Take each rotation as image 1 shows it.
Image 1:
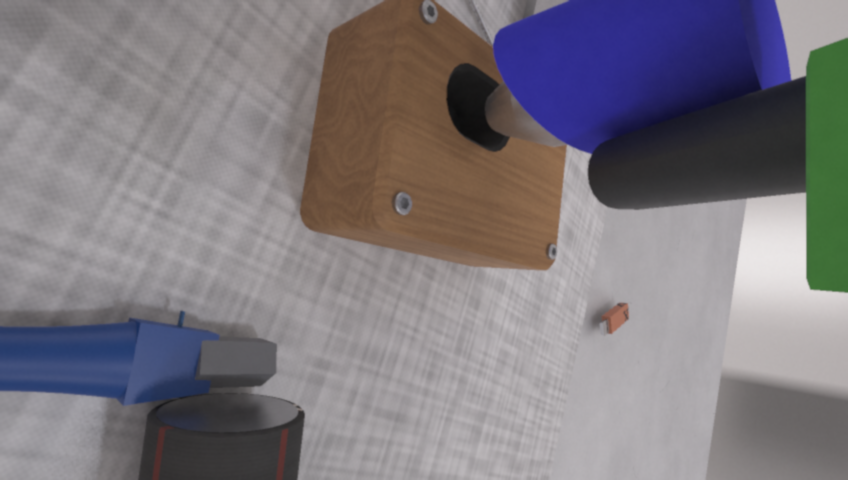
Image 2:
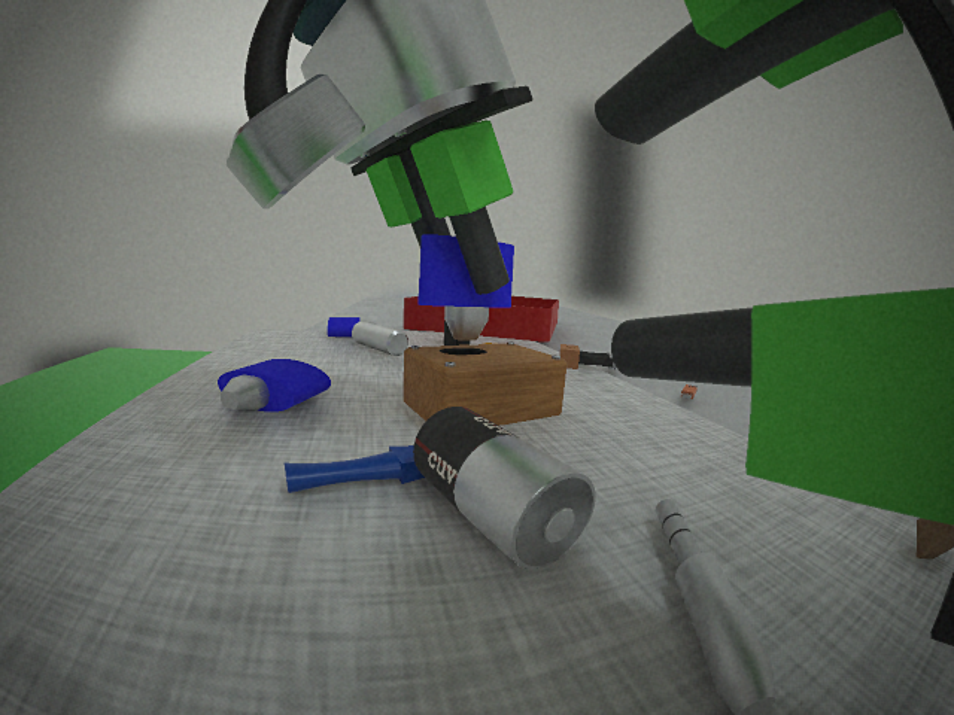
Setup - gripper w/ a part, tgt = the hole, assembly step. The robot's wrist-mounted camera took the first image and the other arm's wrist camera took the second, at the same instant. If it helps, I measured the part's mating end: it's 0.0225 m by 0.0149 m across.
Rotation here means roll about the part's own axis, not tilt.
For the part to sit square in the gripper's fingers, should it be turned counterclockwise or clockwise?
counterclockwise
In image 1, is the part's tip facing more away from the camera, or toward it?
away
